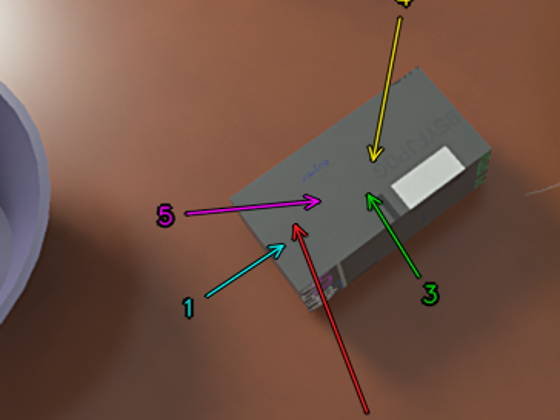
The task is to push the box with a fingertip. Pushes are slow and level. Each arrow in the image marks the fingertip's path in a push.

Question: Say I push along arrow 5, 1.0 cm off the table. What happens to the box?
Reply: It slides, and turns counterclockwise by about 20° (seen from above).
